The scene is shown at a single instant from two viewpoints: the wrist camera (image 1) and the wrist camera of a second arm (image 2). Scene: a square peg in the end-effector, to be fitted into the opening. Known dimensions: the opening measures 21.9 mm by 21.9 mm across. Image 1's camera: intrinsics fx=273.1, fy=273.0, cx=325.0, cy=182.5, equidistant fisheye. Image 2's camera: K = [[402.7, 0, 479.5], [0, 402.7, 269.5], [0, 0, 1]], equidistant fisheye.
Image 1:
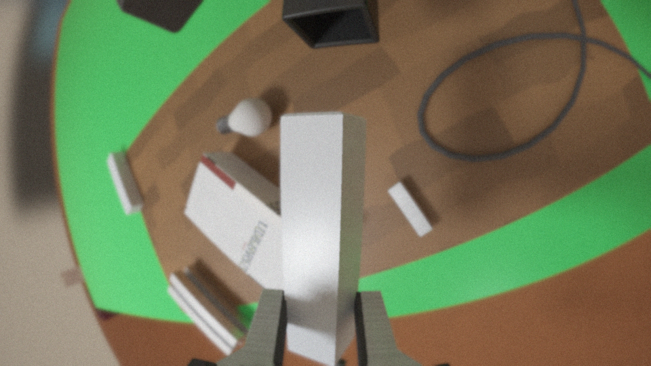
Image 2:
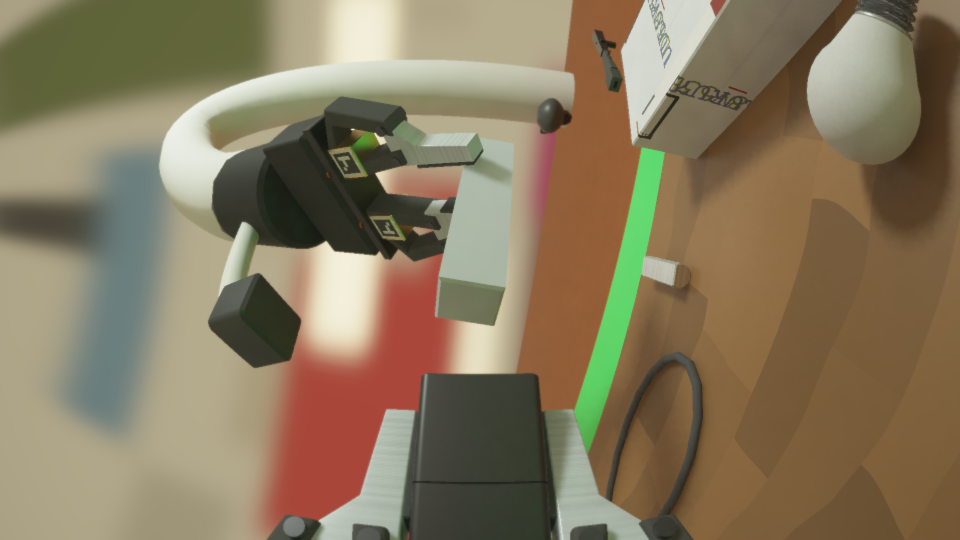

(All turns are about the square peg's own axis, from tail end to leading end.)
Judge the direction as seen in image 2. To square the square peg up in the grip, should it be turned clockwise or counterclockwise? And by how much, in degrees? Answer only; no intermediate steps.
Counterclockwise, 27 degrees
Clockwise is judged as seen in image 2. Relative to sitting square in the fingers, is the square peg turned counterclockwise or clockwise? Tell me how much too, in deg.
Clockwise, 27 degrees
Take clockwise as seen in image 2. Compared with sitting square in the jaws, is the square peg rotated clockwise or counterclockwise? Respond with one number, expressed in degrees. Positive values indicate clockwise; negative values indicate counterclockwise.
27
